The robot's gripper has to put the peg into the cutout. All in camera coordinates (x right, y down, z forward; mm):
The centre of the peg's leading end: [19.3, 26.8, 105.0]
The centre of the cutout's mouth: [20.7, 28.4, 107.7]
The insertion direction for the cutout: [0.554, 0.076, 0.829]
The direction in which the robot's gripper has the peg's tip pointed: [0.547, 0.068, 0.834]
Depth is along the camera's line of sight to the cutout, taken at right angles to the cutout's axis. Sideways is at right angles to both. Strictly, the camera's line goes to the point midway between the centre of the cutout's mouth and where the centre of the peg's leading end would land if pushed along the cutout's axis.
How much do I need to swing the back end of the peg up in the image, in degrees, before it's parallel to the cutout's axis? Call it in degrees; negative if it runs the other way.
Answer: 1

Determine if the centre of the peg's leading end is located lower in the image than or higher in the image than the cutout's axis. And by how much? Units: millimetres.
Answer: higher, 1.1 mm

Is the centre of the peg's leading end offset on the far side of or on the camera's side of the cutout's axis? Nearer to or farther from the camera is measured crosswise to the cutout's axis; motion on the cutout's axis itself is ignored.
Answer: camera's side
